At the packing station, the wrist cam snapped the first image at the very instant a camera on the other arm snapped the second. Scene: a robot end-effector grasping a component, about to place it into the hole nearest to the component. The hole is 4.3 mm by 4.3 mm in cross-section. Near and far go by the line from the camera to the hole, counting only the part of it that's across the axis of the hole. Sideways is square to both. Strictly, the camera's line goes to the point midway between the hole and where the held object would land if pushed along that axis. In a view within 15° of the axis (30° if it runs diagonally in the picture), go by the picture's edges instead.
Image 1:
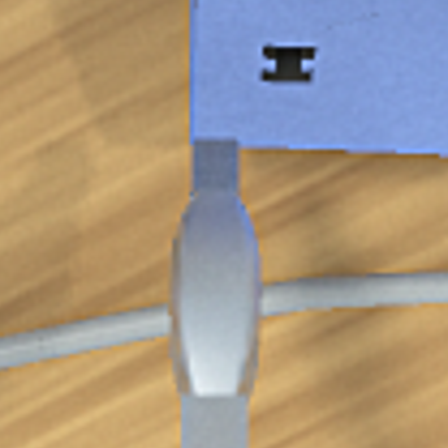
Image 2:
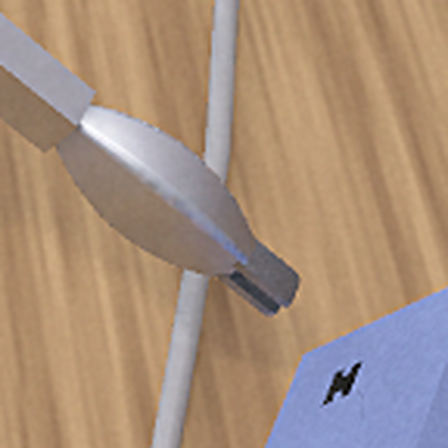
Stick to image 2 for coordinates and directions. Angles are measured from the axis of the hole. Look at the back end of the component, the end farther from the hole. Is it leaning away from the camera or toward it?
Away
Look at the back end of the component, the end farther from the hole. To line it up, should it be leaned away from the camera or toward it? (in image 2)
Toward it
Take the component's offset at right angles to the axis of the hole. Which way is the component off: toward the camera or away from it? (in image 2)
Away from the camera, 6 mm.
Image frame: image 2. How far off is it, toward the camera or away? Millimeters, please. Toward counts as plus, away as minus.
-6 mm
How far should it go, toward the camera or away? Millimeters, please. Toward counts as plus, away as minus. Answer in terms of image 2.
+6 mm
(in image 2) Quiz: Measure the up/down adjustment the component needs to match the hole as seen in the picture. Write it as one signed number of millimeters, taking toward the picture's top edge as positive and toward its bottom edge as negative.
-3 mm
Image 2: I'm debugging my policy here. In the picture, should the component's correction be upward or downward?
Downward
